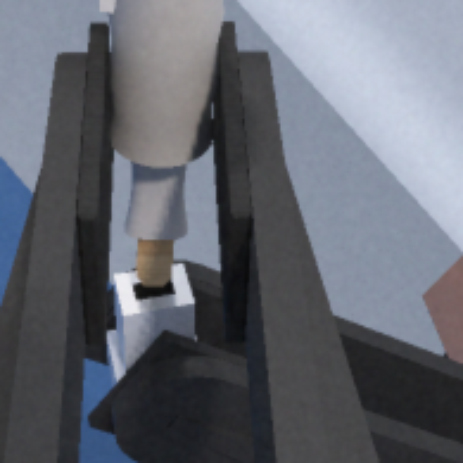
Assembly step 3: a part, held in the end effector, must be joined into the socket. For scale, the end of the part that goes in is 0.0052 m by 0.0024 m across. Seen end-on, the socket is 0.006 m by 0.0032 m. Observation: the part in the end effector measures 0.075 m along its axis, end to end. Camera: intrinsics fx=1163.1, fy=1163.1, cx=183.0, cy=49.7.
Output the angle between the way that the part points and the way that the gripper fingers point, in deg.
90°
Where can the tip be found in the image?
(153, 283)
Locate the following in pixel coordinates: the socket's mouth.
(153, 288)
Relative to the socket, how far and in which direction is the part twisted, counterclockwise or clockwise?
It's twisted 12° clockwise.
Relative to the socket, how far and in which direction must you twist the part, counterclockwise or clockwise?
Twist it 12° counterclockwise.
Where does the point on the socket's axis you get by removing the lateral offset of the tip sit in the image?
(153, 283)
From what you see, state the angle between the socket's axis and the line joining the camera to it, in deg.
41°
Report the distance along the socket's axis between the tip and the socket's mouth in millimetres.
1.2 mm
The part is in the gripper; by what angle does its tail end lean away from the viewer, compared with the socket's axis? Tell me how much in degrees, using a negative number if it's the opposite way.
1
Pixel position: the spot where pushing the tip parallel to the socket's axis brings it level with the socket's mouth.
(153, 288)
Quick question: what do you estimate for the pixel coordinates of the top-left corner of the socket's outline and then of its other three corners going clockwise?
(132, 284), (170, 277), (175, 293), (136, 300)
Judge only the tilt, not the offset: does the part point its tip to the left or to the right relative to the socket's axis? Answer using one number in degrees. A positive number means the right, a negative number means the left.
-2
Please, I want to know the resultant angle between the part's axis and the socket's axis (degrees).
3°
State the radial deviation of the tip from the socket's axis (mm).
0.0 mm
